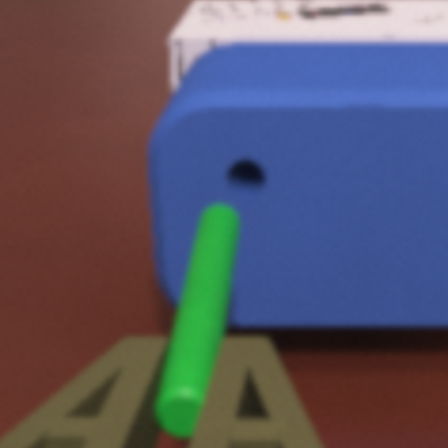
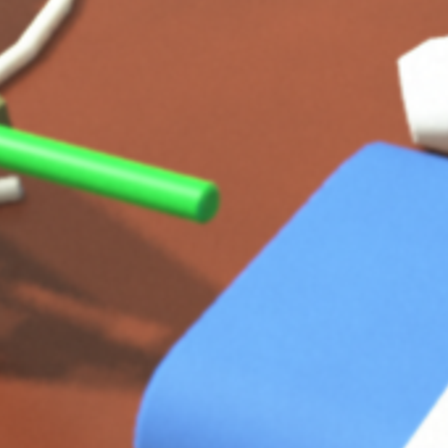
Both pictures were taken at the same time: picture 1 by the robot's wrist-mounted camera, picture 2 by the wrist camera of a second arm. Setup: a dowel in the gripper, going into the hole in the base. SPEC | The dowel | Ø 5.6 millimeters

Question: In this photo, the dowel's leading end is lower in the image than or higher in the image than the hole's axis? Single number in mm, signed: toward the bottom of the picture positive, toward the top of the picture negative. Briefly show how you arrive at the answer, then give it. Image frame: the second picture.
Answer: Tip at (211, 205), hole at (333, 254)
Gap along the axis ≈ 20.0 mm
Pushed straight in, it lands at (338, 242)
Its miss has a component of 13.6 px toward the top of the picture
Scale that way ≈ 7.88 px/mm
Offset = 13.6 / 7.88 = 1.7 mm
Answer: -1.7

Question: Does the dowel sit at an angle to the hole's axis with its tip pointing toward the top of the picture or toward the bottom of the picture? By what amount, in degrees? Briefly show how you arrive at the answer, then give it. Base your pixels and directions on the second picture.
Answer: Tip at (211, 205)
30 mm back along its center line: (30, 155)
If it were straight, that would be at (38, 154)
The difference has a component of 3.0 px toward the bottom of the picture
At about 7.17 px/mm, that's 3.0 / 7.17 = 0.4 mm
Its back end leans asin(0.4 / 30) = 1° that way, so its tip points toward the top of the picture
Answer: up, 1 degree

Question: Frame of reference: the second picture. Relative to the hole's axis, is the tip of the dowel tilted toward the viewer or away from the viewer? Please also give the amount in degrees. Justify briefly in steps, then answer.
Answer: Tip at (211, 205)
30 mm back along its center line: (30, 155)
If it were straight, that would be at (38, 154)
The difference has a component of 7.3 px toward the viewer
At about 4.51 px/mm, that's 7.3 / 4.51 = 1.6 mm
Its back end leans asin(1.6 / 30) = 3° that way, so its tip points away from the viewer
Answer: away, 3 degrees

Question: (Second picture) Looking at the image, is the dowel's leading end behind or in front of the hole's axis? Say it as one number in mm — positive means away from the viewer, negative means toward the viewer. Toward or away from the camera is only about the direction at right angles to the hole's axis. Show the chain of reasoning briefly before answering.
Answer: The second picture: tip at (211, 205), hole at (333, 254)
The first picture: tip at (220, 222), hole at (246, 178)
Let g be the gap along the axis, d the offset away from the second picture's camera, and s the offset downward in the second picture
s ≈ -1.7 mm
In the second picture it looks 17.5 mm out along the axis: 0.88 g - 0.47 d = 17.5
In the first picture it looks 6.7 mm out along the axis: 0.35 g + 0.83 d + 0.43 s = 6.7
Solving: g = 20.1 mm, d = 0.5 mm
Answer: 0.5

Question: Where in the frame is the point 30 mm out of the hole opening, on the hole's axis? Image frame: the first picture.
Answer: (223, 258)

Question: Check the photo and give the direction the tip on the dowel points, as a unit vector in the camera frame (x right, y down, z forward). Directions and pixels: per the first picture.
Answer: [-0.06, -0.39, 0.92]

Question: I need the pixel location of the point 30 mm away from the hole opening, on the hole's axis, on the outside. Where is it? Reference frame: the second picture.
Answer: (146, 199)

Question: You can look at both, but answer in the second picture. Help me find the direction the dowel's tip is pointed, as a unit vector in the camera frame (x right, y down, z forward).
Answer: [0.91, 0.19, -0.38]

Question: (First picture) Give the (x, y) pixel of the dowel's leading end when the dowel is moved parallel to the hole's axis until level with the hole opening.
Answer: (235, 172)
